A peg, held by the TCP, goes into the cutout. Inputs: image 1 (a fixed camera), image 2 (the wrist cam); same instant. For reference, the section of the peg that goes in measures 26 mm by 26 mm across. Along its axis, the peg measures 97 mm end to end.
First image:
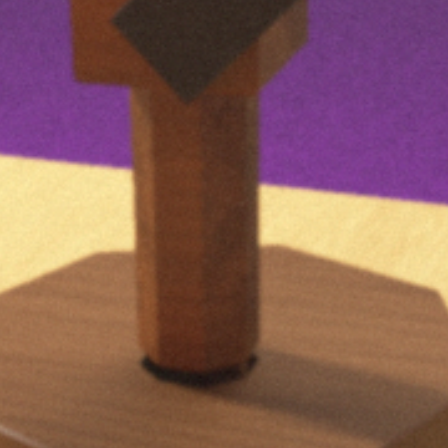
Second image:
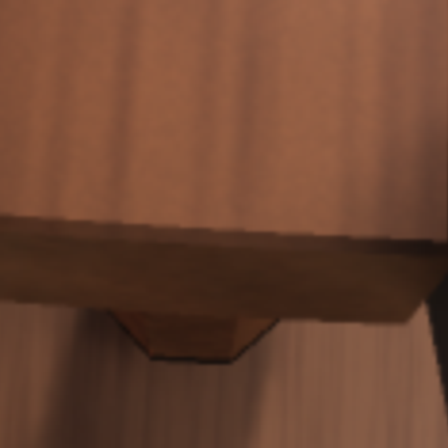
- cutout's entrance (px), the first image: x=199, y=360
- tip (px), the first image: x=199, y=348
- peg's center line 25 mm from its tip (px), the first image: x=197, y=248
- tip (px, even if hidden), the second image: x=195, y=267
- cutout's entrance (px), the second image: x=195, y=271
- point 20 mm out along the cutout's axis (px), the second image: x=198, y=238
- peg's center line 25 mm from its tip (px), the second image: x=197, y=222
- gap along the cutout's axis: 3.2 mm
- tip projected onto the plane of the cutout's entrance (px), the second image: x=195, y=271
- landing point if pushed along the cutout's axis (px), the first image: x=199, y=360
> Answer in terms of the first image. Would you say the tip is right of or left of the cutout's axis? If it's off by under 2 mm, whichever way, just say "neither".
neither
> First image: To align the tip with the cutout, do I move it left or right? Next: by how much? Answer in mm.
0.0 mm
